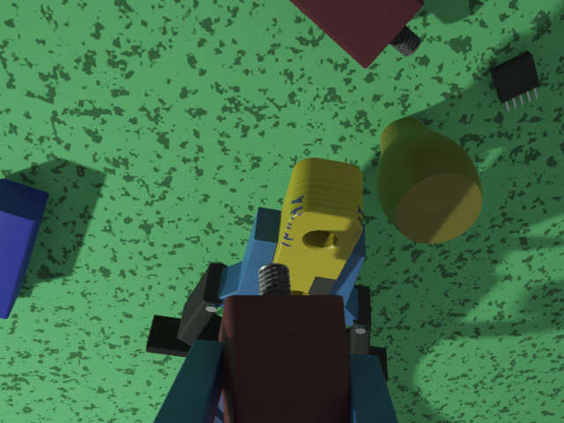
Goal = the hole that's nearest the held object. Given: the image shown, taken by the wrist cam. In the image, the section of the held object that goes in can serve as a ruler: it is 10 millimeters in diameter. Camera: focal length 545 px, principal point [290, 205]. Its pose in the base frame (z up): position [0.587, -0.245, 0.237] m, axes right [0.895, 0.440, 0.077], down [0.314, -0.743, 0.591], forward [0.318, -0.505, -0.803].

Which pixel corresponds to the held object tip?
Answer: [273, 269]

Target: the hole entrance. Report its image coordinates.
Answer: [320, 240]

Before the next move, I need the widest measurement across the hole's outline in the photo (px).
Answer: 33 px

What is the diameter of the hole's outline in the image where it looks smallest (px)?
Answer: 18 px

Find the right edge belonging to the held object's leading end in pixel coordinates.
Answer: [288, 268]

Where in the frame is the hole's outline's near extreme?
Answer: [321, 231]

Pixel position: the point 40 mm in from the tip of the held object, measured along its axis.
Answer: [283, 399]

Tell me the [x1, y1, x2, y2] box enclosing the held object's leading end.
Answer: [258, 262, 288, 276]

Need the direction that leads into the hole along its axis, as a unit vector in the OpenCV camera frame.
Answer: [0.08, -0.81, 0.58]

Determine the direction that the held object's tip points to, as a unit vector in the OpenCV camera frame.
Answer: [-0.09, -0.82, 0.56]

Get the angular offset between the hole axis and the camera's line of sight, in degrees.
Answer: 57.9°

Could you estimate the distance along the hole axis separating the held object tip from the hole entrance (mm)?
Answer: 11.9 mm

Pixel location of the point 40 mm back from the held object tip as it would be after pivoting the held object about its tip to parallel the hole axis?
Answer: [259, 399]

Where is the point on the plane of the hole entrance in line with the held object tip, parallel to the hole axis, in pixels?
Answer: [277, 238]

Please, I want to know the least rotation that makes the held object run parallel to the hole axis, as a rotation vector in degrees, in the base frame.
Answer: [3, -8, -3]

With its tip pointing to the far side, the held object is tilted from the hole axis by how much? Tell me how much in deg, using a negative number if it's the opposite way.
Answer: -1.0

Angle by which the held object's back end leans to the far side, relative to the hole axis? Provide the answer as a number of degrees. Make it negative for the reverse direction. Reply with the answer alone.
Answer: 1.0

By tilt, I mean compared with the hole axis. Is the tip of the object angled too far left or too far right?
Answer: Too far left

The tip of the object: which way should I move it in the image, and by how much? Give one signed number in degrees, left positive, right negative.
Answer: -9.5°

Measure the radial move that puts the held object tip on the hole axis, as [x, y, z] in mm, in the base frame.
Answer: [12.6, 6.2, 2.3]

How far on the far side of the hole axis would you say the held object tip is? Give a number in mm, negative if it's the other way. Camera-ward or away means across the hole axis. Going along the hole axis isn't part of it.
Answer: 0.8
